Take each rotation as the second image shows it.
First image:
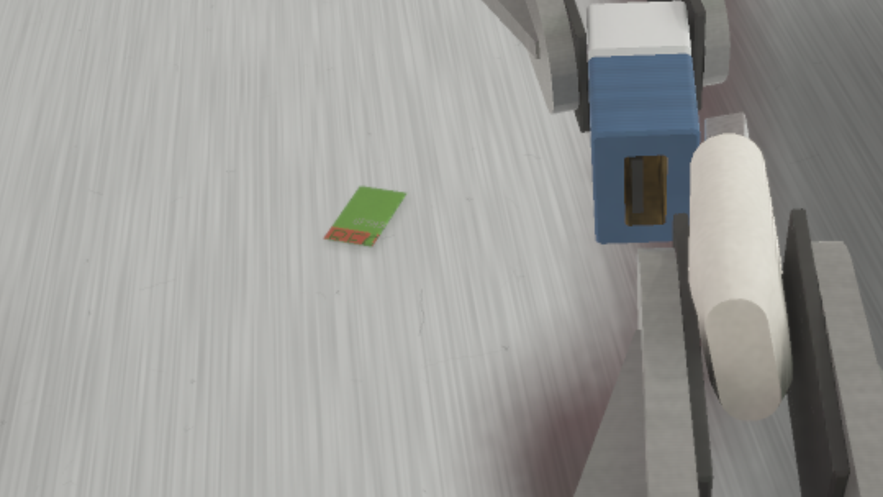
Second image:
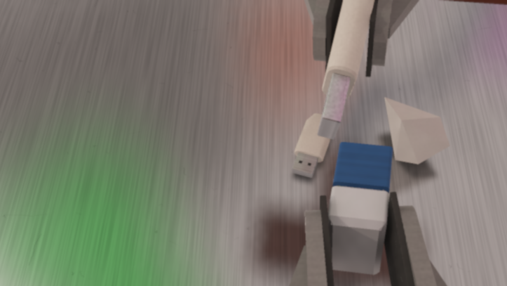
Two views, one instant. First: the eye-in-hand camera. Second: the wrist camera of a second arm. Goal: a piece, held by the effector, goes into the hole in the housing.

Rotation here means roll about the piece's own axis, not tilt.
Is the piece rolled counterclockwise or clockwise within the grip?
clockwise
